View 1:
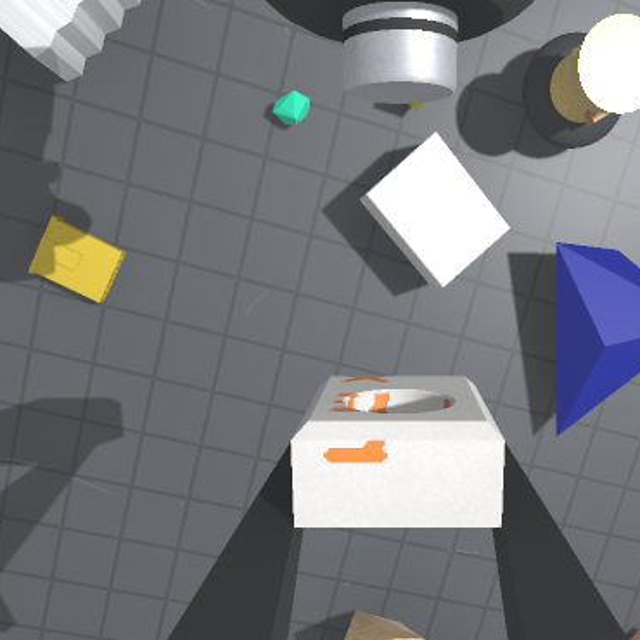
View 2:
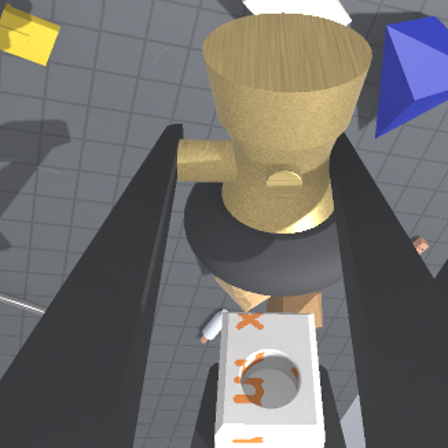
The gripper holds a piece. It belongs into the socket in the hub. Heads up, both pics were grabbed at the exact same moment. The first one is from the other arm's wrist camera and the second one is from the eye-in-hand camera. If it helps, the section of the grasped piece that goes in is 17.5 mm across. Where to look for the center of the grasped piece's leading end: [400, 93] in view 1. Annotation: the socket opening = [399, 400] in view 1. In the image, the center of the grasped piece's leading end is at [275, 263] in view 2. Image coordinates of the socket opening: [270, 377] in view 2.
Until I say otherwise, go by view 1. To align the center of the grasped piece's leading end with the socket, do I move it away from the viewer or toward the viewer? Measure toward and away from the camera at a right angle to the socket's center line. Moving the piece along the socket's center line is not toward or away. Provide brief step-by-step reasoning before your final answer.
View 1: tip at [400, 93], socket at [399, 400]
View 2: tip at [275, 263], socket at [270, 377]
Let g be the gap along the axis, d the offset away from view 1's camera, and s the offset to the right in view 1
s ≈ 0.1 mm
In view 1 it looks 47.9 mm out along the axis: 0.98 g + 0.22 d = 47.9
In view 2 it looks 26.9 mm out along the axis: 0.51 g + 0.86 d + 0.05 s = 26.9
Solving: g = 48.3 mm, d = 2.6 mm
Answer: Toward
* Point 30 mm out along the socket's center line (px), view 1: [399, 215]
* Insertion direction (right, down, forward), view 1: [0.00, 0.97, 0.24]
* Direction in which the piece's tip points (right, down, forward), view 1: [0.00, 0.97, 0.24]
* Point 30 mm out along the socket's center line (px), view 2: [273, 316]
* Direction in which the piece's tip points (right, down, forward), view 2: [-0.01, 0.82, 0.57]
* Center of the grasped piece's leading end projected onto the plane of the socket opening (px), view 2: [270, 369]
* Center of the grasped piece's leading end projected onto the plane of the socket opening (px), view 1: [399, 396]
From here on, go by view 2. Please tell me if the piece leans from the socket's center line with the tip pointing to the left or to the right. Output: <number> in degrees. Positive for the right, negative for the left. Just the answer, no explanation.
0
